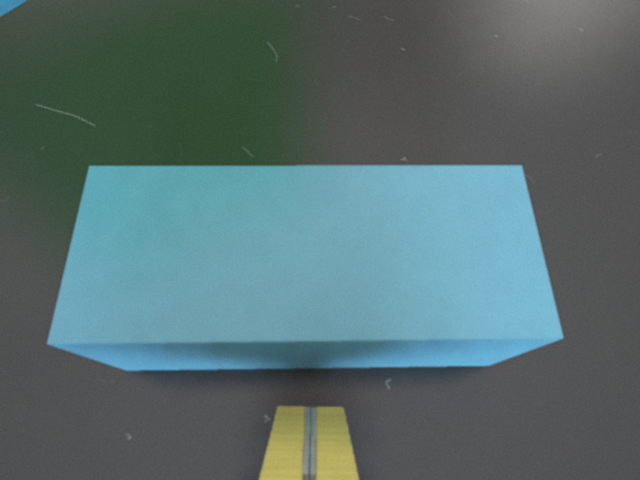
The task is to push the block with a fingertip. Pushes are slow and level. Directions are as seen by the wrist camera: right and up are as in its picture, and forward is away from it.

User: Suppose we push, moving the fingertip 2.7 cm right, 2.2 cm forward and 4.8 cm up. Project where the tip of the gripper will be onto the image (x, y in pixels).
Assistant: (402, 254)

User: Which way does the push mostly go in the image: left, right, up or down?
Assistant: up

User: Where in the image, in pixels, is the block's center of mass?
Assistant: (308, 275)

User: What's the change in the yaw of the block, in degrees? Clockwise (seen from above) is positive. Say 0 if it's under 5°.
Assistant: -34
